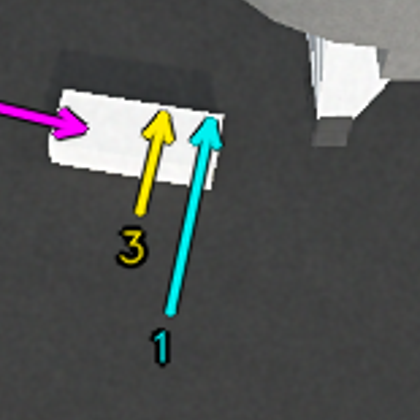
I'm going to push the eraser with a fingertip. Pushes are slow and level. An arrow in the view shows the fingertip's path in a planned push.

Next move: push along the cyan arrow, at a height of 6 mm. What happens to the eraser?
It slides, and turns counterclockwise by about 50° (seen from above).
